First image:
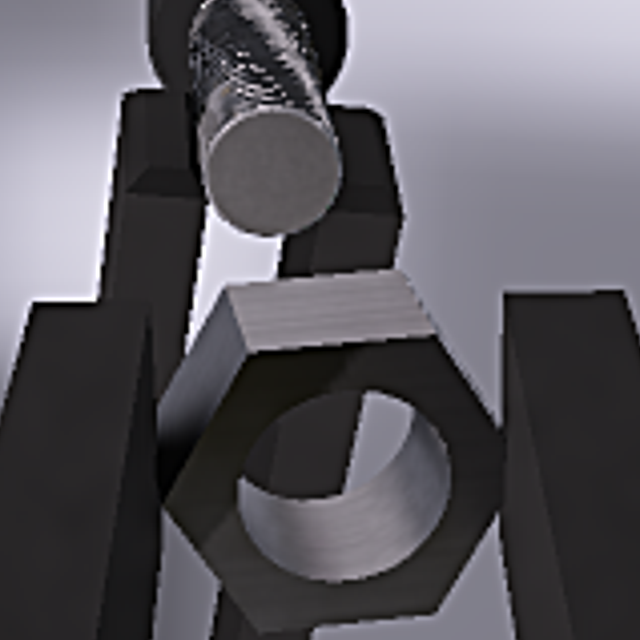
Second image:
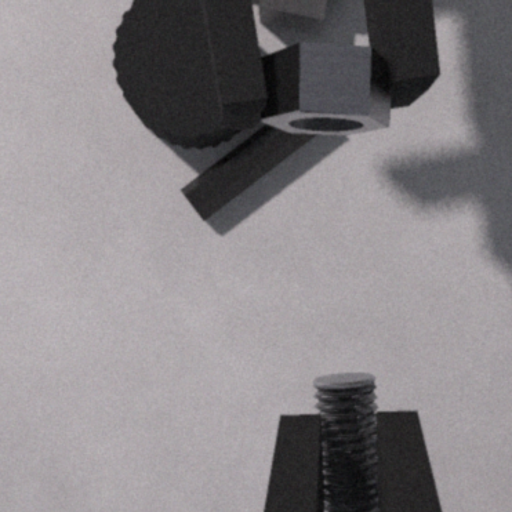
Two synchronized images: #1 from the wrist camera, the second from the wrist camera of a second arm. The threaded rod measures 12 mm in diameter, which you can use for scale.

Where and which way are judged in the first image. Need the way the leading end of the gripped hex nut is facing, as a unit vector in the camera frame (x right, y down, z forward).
[-0.12, -0.40, 0.91]
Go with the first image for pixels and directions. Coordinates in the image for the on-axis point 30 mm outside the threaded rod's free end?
[299, 324]
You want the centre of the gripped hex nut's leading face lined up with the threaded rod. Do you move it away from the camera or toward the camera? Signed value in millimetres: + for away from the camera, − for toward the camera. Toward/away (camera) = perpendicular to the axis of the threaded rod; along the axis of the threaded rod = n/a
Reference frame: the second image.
-0.1
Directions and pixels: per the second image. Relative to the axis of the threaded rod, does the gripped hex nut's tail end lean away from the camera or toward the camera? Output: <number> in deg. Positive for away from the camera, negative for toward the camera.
+1
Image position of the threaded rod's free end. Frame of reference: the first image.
[272, 173]
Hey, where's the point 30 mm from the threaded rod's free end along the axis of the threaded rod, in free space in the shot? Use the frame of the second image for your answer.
[332, 207]
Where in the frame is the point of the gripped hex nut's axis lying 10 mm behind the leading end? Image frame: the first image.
[344, 486]
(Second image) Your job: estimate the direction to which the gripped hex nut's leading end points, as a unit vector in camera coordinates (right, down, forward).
[-0.02, 0.98, 0.19]
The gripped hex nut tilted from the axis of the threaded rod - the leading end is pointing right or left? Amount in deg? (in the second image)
Left, 6 degrees
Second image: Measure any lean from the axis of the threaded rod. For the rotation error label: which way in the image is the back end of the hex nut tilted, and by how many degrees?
Right, 6°
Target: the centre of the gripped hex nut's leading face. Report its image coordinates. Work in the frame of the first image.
[315, 411]
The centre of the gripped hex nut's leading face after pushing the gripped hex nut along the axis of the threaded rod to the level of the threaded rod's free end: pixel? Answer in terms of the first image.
[272, 172]
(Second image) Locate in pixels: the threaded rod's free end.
[344, 377]
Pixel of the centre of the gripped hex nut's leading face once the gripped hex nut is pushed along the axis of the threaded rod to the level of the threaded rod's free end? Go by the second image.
[343, 377]
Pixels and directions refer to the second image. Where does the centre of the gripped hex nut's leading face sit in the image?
[326, 124]
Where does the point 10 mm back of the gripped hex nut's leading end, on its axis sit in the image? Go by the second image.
[327, 62]
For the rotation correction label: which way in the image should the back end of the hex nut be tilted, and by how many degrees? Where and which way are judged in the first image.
Left, 6°
